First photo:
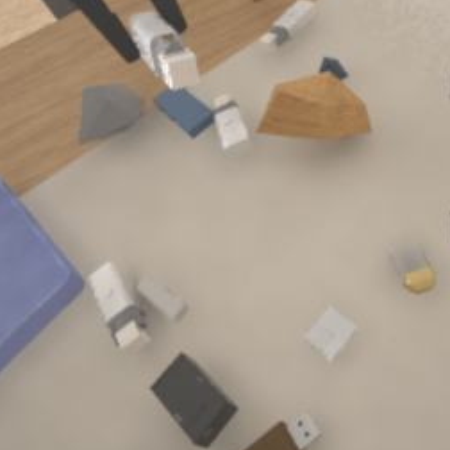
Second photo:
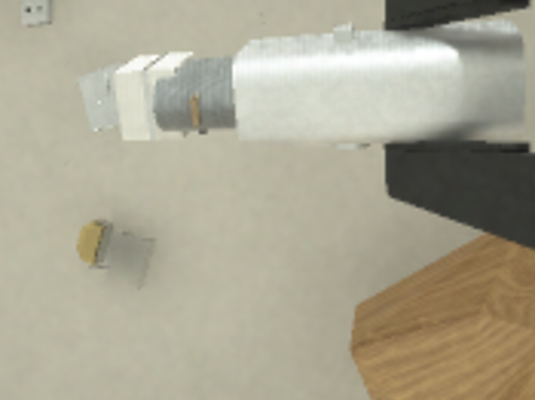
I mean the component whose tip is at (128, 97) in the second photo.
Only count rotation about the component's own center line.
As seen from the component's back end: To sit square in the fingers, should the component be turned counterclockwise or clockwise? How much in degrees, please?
clockwise, 18°
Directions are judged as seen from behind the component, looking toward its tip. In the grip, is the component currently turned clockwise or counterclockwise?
counterclockwise
